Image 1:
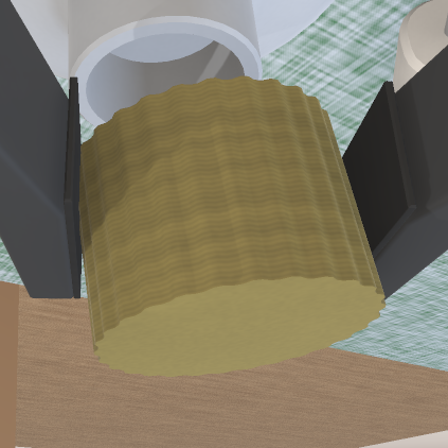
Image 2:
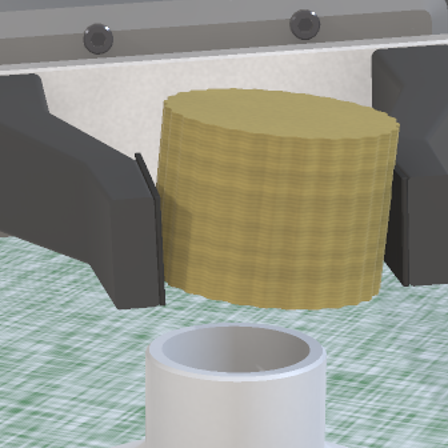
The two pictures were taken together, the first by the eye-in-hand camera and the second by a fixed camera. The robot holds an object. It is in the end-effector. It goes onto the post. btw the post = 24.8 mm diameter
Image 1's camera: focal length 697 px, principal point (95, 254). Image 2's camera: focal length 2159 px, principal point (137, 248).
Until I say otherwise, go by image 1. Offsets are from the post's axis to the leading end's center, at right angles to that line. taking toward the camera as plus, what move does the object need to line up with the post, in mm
+1.2 mm

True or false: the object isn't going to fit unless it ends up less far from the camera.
True

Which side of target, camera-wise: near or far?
Far.

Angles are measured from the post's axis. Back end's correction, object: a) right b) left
b

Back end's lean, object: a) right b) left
a

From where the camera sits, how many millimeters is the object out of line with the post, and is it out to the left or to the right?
3.6 mm, to the right
